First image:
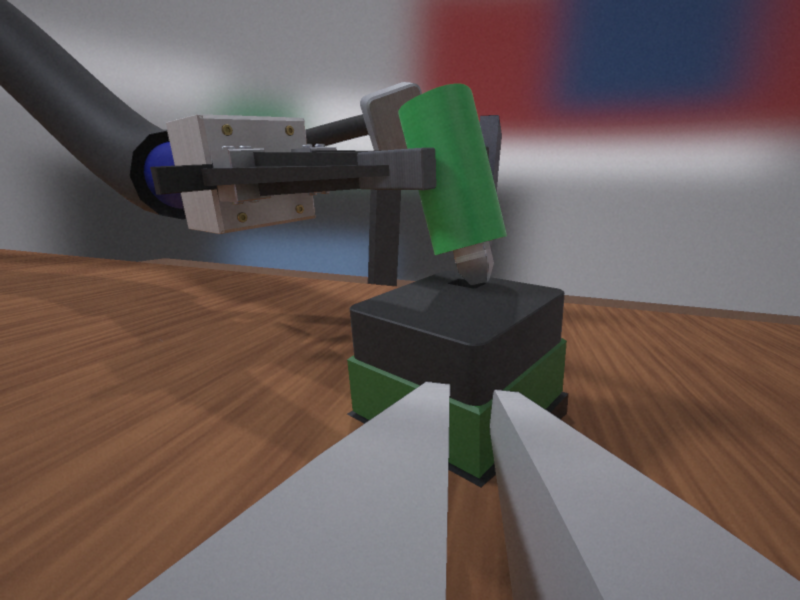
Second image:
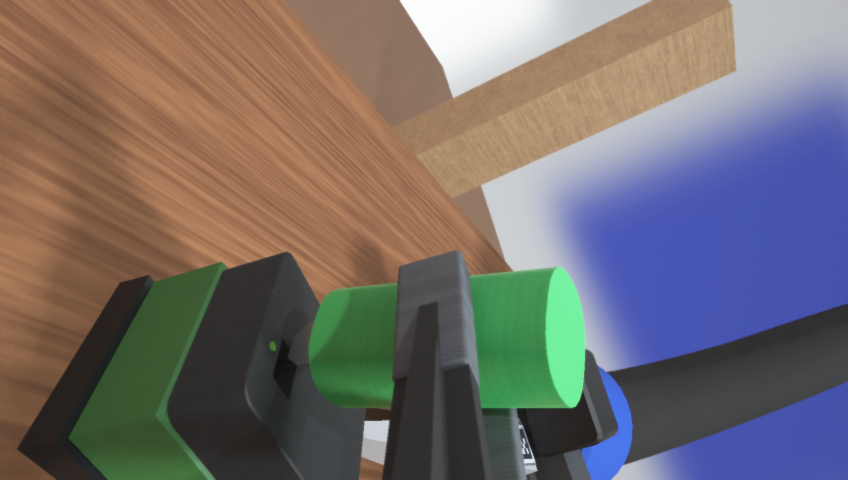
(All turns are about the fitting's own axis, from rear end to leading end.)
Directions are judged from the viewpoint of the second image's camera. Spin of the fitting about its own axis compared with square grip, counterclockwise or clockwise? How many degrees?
18 deg counterclockwise
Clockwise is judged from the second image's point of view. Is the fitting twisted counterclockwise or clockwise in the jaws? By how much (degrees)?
18 deg counterclockwise
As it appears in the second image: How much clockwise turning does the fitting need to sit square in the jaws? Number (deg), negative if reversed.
18
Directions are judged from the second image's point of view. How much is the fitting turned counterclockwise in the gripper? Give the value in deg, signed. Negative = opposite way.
18
